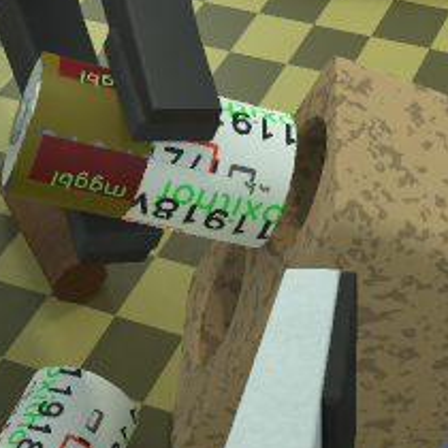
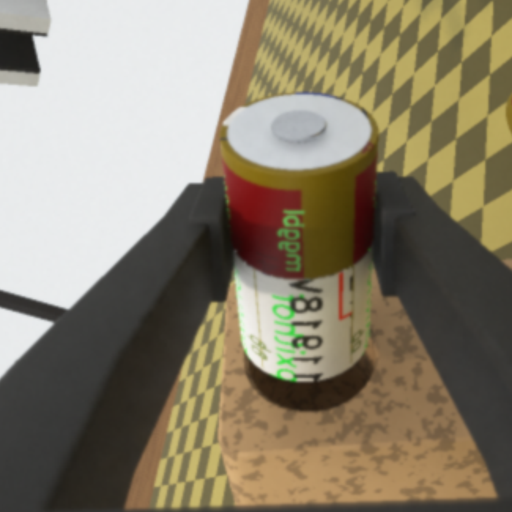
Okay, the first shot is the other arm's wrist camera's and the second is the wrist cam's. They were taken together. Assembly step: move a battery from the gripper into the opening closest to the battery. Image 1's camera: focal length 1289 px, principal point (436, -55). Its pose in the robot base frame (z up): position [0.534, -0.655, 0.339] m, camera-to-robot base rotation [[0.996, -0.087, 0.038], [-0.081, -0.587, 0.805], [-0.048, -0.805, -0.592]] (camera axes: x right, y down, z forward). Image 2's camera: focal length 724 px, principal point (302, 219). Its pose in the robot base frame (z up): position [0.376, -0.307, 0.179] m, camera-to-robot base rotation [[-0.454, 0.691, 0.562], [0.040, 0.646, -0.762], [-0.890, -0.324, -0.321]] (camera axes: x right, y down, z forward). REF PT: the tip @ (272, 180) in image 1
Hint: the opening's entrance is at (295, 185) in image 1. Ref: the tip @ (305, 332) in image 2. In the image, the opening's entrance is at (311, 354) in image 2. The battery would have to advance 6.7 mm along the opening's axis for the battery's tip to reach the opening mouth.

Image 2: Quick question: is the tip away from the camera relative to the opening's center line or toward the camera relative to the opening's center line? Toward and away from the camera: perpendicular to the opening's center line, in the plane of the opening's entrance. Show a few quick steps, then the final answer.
Image 2: tip at (305, 332), opening at (311, 354)
Image 1: tip at (272, 180), opening at (295, 185)
Let g be the gap along the axis, d the offset away from image 2's camera, and s the offset to the right in image 2
s ≈ -1.0 mm
In image 2 it looks 5.8 mm out along the axis: 0.62 g + 0.78 d = 5.8
In image 1 it looks 5.8 mm out along the axis: 0.96 g - 0.22 d + 0.19 s = 5.8
Solving: g = 6.7 mm, d = 2.1 mm
So: Away
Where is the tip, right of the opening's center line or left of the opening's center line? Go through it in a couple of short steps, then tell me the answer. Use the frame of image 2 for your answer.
Tip at (305, 332), opening at (311, 354)
Gap along the axis ≈ 6.7 mm
Pushed straight in, it lands at (307, 348)
Its miss has a component of 3.8 px left
Scale that way ≈ 3.78 px/mm
Offset = 3.8 / 3.78 = 1.0 mm
So: Left
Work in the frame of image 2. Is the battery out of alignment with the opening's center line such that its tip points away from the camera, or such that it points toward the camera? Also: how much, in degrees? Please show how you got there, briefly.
If it were straight, the battery would be seen about 40° from end-on
It's seen about 43° from end-on
Its tail end leans 43 - 40 = 3° away from the camera, so its tip points toward the camera
So: 3° toward
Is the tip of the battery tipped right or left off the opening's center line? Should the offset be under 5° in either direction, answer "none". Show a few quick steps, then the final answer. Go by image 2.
Tip at (305, 332)
50 mm back along its center line: (300, 172)
If it were straight, that would be at (289, 180)
The difference has a component of 11.9 px right
At about 4.64 px/mm, that's 11.9 / 4.64 = 2.6 mm
Its tail end leans asin(2.6 / 50) = 3° that way, so its tip points left
So: none
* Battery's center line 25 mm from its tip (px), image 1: (173, 157)
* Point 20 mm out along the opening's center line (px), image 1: (220, 161)
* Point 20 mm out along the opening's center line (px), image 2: (306, 302)
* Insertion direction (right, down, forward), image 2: [0.07, 0.75, 0.66]
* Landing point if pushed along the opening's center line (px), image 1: (297, 188)
